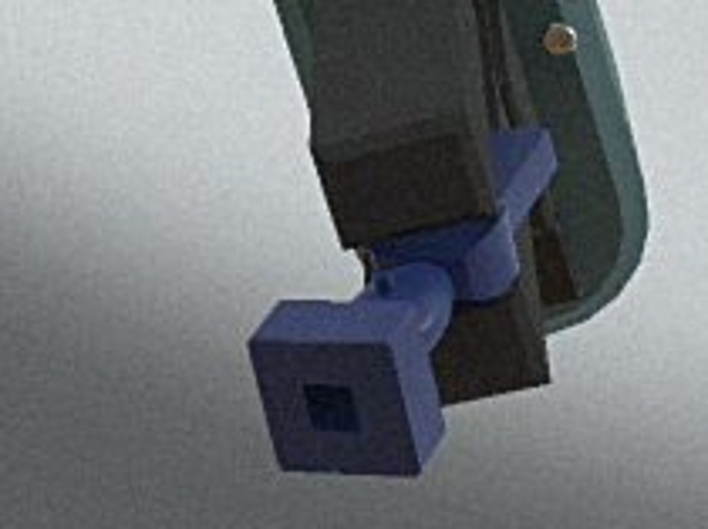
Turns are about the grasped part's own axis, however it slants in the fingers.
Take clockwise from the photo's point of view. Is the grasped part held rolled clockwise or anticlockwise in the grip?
Clockwise
